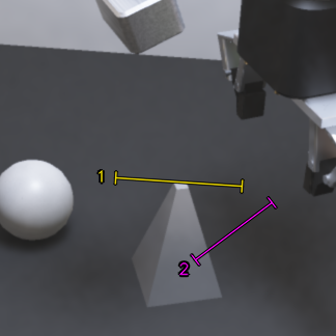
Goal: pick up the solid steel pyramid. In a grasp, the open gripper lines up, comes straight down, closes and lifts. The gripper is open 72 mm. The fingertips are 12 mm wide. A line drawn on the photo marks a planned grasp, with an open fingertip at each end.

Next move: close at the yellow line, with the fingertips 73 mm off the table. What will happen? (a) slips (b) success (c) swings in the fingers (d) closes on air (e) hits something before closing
d
